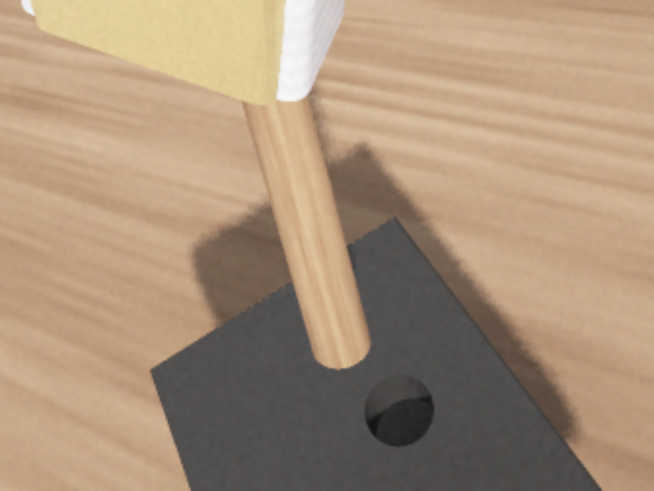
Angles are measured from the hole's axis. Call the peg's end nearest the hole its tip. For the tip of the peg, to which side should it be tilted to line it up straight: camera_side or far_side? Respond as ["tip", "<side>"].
["tip", "far_side"]

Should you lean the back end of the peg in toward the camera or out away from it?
toward

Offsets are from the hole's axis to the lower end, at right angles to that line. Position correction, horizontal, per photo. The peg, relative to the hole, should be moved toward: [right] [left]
Right

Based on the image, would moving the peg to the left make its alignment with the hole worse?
Yes

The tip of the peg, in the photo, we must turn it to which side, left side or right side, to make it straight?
right
